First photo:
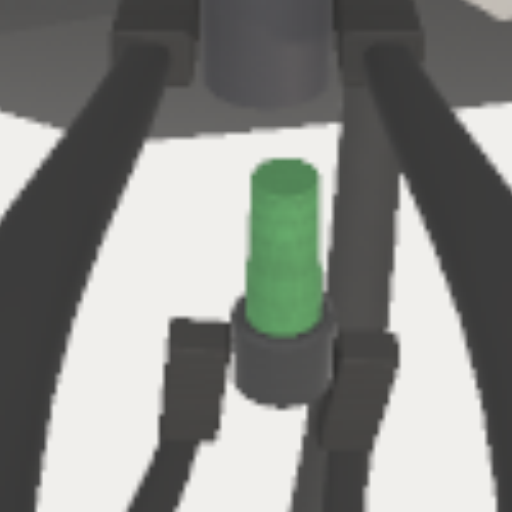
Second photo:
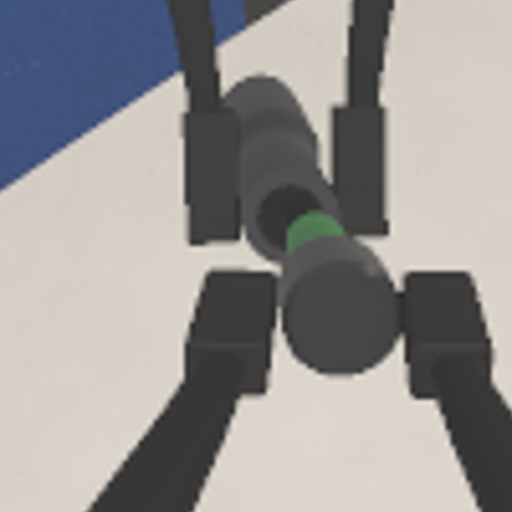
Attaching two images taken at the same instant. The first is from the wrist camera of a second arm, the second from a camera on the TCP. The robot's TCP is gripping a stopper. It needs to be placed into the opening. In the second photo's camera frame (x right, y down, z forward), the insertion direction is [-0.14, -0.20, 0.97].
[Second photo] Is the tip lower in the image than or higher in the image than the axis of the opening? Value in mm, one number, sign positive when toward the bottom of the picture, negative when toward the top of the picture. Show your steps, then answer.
Tip at [315, 241], opening at [290, 218]
Gap along the axis ≈ 17.5 mm
Pushed straight in, it lands at [306, 217]
Its miss has a component of 0.0 px toward the top of the picture
Scale that way ≈ 5.32 px/mm
Offset = 0.0 / 5.32 = 0.0 mm
=> 0.0
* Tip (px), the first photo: [285, 176]
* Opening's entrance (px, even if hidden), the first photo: [266, 75]
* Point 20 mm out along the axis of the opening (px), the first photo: [265, 190]
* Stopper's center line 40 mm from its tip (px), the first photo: [282, 368]
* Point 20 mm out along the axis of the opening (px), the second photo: [299, 246]
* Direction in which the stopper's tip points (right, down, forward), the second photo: [-0.14, -0.20, 0.97]
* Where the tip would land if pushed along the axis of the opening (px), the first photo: [287, 75]
